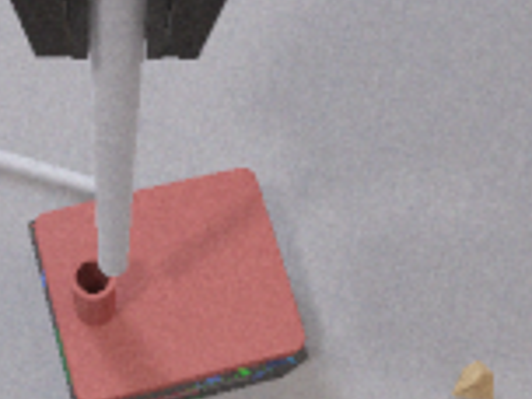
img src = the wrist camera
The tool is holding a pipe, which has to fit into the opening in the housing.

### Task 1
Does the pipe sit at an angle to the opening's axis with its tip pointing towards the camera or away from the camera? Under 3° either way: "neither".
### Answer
neither
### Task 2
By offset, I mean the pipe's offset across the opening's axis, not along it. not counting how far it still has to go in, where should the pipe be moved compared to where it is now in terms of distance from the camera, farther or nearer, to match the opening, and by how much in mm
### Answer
farther, 2.4 mm
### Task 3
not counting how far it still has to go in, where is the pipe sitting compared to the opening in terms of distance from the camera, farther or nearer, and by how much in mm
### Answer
nearer, 2.4 mm
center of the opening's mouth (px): (93, 276)
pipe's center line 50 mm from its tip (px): (114, 173)
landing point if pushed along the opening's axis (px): (113, 285)
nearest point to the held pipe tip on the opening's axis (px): (91, 253)
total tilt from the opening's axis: 0°
